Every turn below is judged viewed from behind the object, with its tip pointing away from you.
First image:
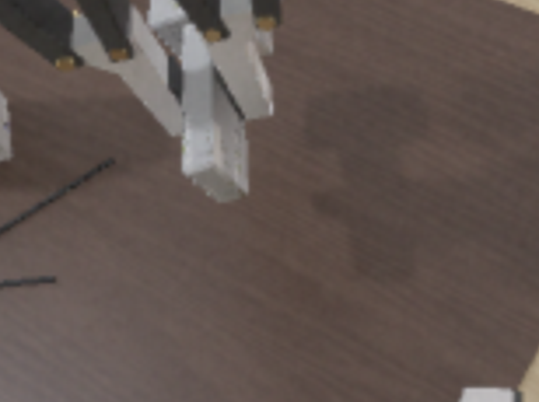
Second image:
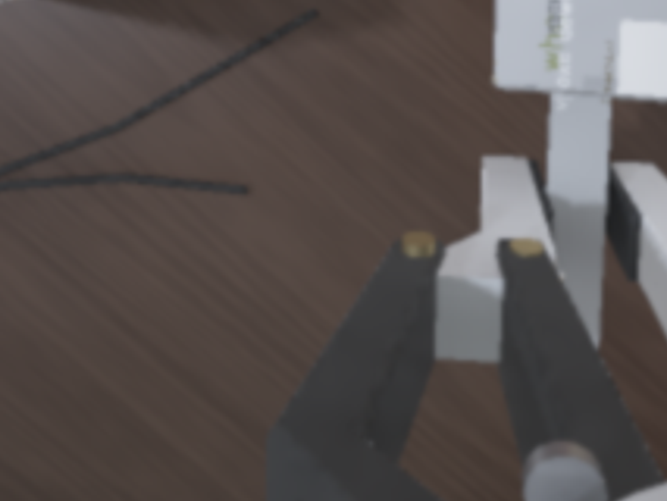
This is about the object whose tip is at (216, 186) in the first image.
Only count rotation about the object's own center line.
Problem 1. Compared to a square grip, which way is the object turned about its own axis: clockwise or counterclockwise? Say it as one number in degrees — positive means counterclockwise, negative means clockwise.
-9

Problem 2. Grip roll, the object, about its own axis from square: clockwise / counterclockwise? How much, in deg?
clockwise, 9 degrees
